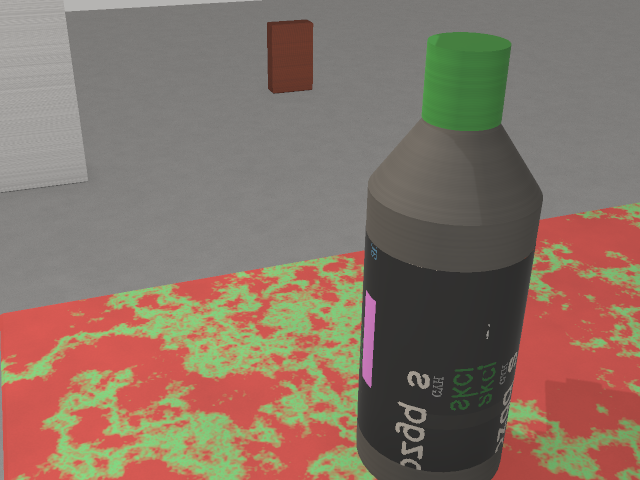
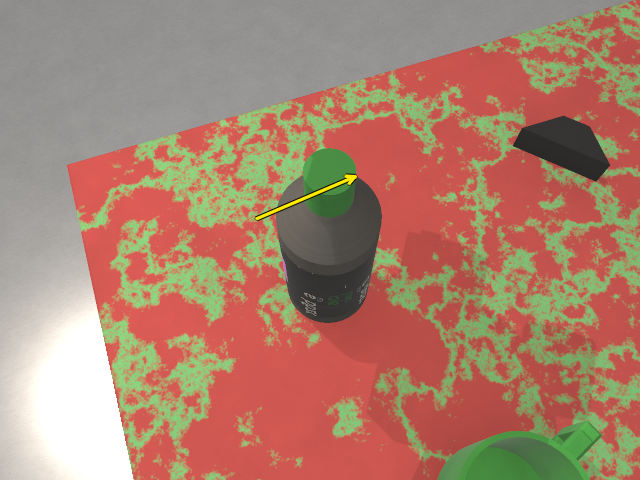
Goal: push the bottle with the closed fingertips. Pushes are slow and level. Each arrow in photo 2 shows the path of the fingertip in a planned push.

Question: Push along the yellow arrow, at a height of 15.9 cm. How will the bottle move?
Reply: It starts to tip over.
